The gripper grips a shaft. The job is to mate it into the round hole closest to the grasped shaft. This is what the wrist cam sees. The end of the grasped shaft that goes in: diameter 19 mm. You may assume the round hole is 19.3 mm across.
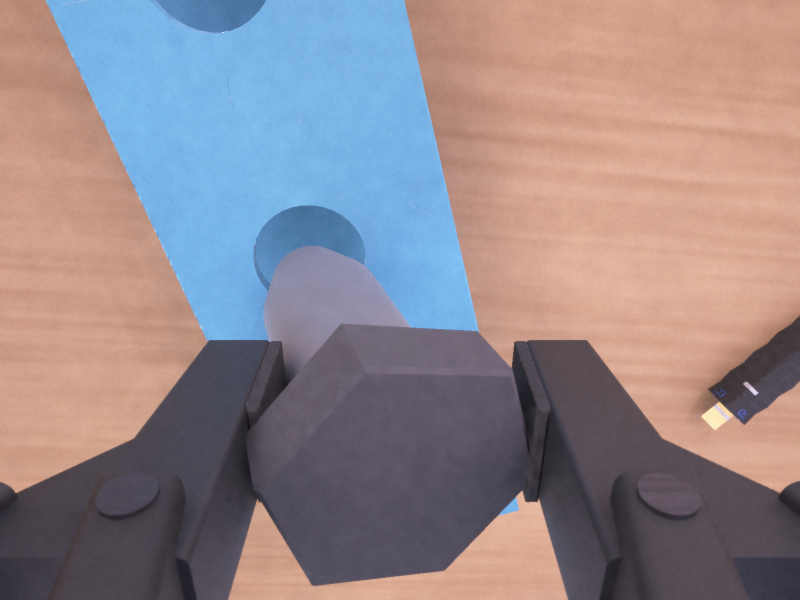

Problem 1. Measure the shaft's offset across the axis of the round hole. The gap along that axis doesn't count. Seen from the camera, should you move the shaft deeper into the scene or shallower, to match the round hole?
Shallower
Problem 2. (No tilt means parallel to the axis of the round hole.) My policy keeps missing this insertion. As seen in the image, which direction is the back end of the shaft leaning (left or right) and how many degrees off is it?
Right, 14 degrees
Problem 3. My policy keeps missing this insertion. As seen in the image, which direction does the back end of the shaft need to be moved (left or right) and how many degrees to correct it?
Left, 14 degrees
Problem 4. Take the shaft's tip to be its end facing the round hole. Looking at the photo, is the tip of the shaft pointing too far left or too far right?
It's pointing too far left.
